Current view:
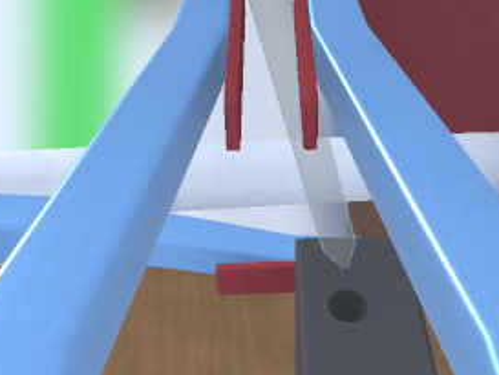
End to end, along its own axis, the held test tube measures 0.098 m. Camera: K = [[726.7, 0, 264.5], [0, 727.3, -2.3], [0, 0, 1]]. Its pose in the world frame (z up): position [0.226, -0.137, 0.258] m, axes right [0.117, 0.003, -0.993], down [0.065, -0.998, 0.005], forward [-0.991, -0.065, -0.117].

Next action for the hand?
Tilt the held test tube's tail end 13° to the right, pivoting on its tip. Shift the held test tube 1.2 mm to the right and 8.2 mm nearer to the camera. Then push it straight in.
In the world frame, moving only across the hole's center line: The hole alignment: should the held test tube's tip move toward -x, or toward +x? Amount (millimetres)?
+x, 7.6 mm
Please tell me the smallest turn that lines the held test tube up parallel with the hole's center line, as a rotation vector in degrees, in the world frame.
[-12, 5, -2]
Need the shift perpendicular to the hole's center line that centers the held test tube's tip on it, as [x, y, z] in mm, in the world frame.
[7.6, -3.4, 0.8]
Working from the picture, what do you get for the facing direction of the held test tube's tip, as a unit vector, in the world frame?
[-0.35, -0.89, -0.29]
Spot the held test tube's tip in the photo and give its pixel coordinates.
[344, 265]
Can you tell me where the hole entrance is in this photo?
[348, 304]
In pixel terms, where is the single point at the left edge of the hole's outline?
[328, 302]
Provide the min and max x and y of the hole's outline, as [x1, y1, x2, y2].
[328, 289, 367, 321]
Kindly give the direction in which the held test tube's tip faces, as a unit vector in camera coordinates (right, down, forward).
[0.25, 0.87, 0.44]
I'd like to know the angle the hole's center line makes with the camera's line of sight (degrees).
40°
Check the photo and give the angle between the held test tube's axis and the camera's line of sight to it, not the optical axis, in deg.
43°
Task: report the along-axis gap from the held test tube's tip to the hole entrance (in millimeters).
3.5 mm
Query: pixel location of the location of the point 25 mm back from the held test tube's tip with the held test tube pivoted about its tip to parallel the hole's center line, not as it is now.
[348, 185]
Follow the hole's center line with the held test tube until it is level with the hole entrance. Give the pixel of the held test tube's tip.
[344, 275]
